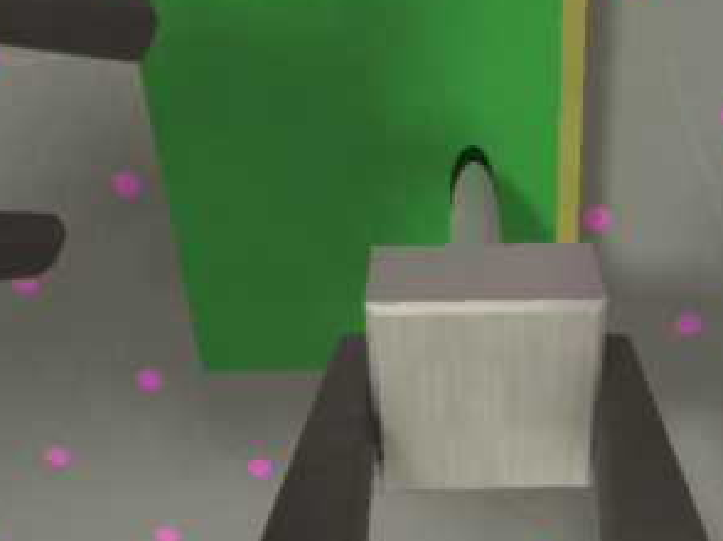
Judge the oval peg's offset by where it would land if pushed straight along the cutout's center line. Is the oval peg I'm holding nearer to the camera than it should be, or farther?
It's nearer than it should be.

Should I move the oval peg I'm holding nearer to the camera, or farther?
I should move it farther.
